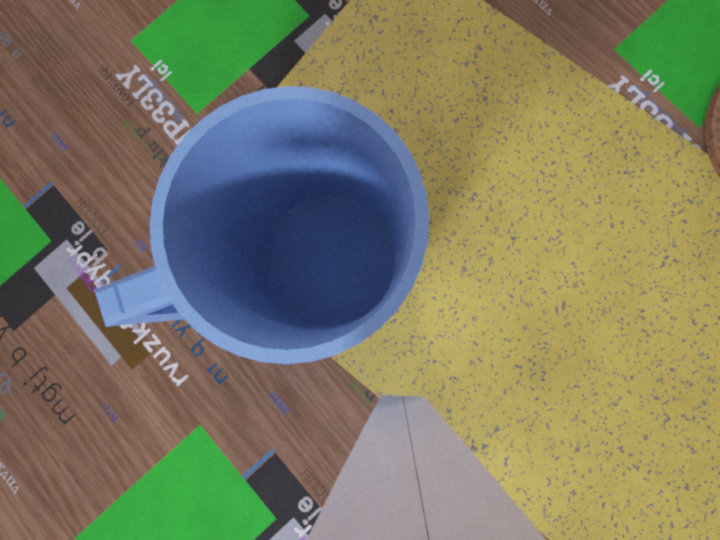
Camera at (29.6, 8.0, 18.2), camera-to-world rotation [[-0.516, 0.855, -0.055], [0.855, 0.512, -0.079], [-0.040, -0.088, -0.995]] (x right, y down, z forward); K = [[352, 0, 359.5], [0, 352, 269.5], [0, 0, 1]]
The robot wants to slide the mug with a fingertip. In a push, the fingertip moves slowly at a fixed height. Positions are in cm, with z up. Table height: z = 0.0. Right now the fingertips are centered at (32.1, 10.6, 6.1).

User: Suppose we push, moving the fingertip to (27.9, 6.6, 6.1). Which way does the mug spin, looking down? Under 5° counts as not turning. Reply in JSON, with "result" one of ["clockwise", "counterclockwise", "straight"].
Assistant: {"result": "counterclockwise"}
